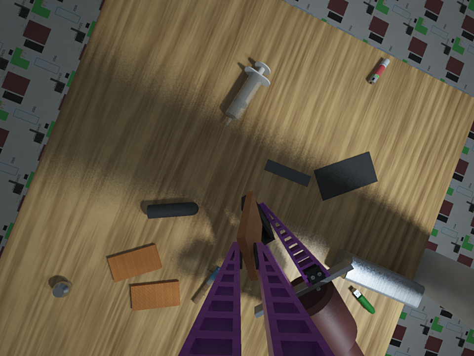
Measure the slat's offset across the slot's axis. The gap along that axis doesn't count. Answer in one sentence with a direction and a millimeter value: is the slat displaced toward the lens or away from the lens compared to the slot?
It is displaced 18 mm toward the lens.
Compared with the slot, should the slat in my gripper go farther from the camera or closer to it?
It should go farther from the camera.
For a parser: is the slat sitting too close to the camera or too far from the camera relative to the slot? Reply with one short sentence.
It is too close to the camera.
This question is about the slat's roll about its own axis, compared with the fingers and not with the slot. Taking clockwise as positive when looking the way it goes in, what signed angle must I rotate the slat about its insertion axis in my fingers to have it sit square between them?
17.4°
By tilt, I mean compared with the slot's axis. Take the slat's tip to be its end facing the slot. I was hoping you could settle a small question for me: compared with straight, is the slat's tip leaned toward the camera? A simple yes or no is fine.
Yes
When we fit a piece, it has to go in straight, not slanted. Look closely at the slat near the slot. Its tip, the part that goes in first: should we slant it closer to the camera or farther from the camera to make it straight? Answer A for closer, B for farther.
B
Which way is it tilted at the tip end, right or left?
right
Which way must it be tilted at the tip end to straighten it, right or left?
left
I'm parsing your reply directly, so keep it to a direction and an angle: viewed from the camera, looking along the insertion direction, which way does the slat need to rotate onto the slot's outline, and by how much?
counterclockwise 17.7°
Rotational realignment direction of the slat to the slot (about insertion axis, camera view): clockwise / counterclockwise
counterclockwise
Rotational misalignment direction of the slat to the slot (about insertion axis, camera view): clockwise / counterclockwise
clockwise
